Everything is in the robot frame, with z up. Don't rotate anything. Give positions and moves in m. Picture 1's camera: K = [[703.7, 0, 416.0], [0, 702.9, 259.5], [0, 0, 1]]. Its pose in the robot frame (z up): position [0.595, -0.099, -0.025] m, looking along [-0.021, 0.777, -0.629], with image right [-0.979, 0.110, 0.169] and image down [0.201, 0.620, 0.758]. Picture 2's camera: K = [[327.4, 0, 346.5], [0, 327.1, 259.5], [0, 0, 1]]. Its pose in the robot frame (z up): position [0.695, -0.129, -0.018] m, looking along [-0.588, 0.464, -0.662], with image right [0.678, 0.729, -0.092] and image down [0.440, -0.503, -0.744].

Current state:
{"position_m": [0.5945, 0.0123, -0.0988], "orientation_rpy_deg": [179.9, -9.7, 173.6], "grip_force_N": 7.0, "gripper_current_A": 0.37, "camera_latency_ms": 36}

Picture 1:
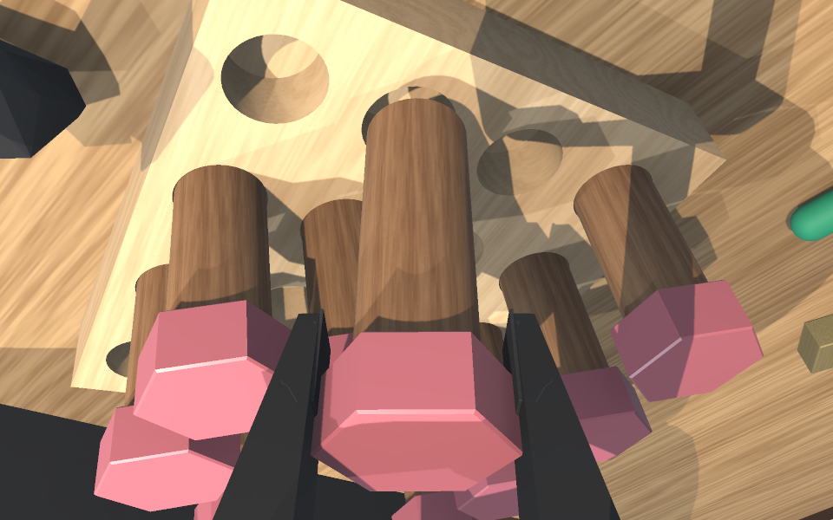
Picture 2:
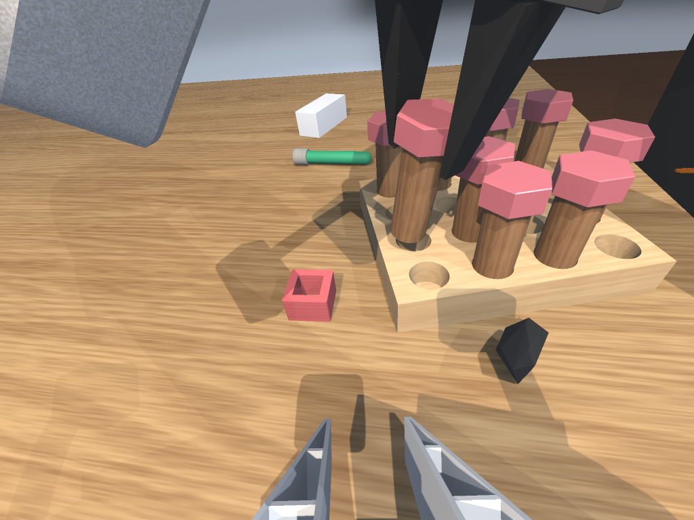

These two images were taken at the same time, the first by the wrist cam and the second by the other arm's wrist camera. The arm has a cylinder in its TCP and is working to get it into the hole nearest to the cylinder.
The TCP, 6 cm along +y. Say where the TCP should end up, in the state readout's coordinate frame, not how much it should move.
[0.5945, 0.0723, -0.0988]
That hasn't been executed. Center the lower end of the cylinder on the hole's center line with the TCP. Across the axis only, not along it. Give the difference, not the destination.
[0.0005, 0.0058, 0.0000]
